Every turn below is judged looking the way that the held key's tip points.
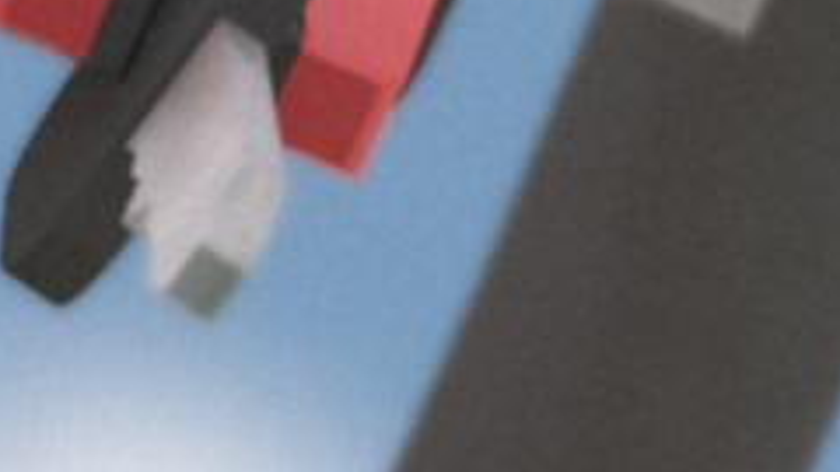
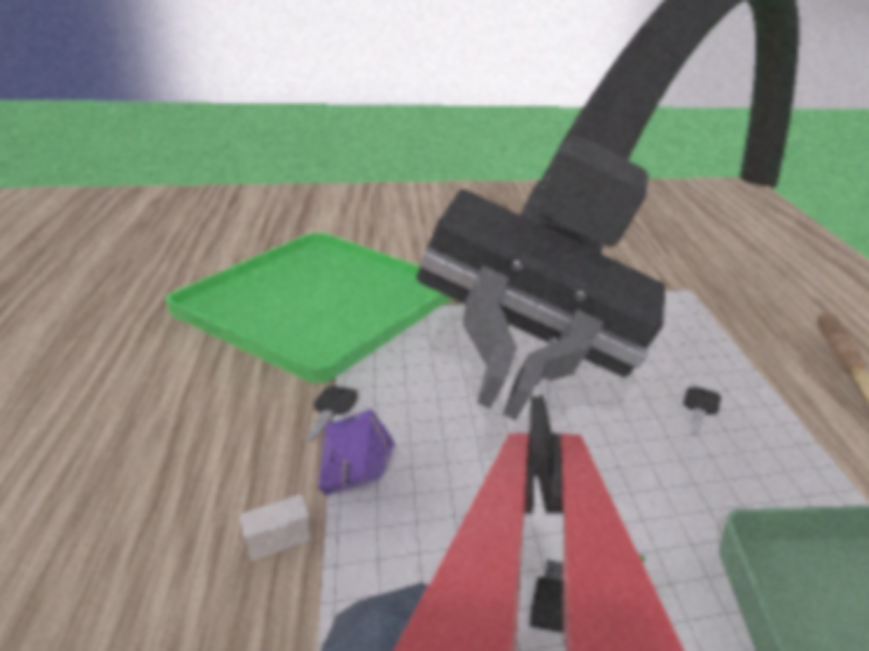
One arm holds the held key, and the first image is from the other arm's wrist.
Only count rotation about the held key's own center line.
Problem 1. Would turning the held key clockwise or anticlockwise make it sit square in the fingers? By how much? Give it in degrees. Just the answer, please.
12° clockwise
